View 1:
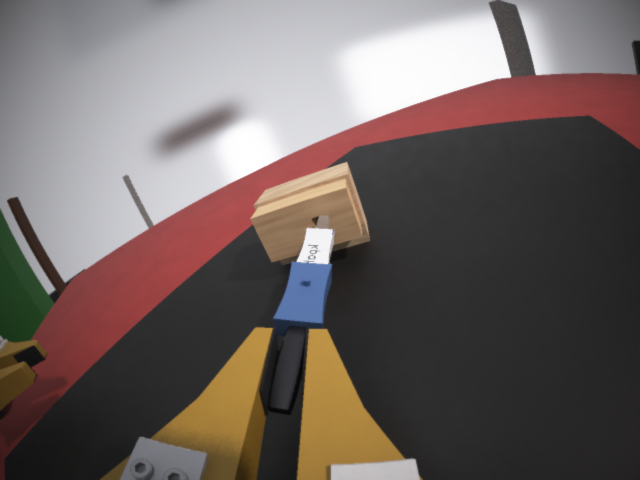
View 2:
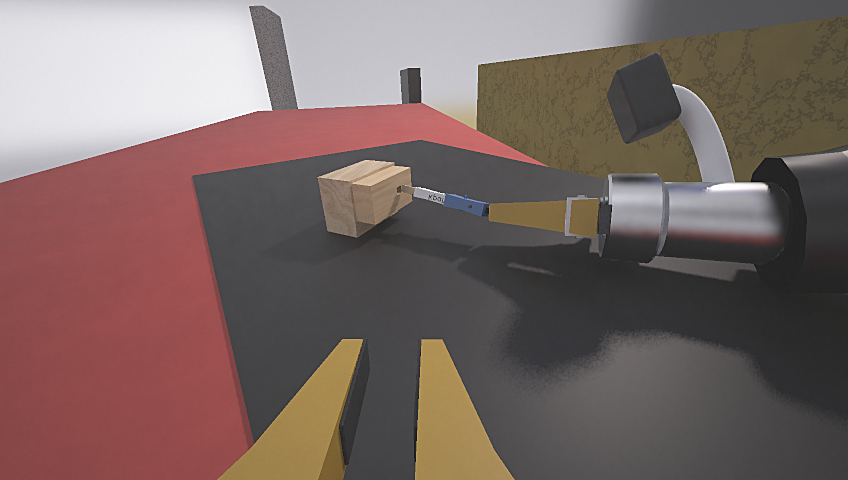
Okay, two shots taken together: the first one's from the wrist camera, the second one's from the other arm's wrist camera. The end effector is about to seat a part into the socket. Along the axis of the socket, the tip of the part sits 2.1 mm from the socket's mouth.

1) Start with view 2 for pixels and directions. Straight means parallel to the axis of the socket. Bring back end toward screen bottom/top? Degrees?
Toward screen top, 6°

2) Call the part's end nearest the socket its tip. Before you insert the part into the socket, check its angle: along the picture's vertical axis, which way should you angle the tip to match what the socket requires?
Down

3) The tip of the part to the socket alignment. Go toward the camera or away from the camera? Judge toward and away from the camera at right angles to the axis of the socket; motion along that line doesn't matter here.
Toward

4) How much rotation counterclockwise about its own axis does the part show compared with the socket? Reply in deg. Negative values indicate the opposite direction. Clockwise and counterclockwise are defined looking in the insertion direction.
-20

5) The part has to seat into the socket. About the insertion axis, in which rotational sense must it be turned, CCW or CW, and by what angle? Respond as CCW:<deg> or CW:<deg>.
CCW:20

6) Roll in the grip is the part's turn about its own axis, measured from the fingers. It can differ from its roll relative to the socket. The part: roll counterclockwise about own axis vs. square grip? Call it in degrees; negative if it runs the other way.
1

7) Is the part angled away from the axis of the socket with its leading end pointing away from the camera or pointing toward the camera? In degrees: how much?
Away, 3°

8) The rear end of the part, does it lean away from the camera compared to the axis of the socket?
No
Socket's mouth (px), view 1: (318, 221)
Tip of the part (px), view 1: (324, 219)
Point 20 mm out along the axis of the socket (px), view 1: (315, 237)
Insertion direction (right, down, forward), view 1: [0.07, -0.47, 0.88]
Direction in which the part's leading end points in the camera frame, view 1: [0.13, -0.55, 0.82]
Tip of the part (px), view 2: (403, 188)
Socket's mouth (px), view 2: (398, 190)
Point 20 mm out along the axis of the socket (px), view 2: (419, 193)
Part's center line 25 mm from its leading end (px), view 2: (427, 194)
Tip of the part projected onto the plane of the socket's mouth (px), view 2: (401, 187)
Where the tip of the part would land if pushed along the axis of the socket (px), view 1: (324, 218)

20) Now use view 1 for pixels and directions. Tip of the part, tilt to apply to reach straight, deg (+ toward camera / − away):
-6°

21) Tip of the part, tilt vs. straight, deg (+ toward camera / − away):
6°
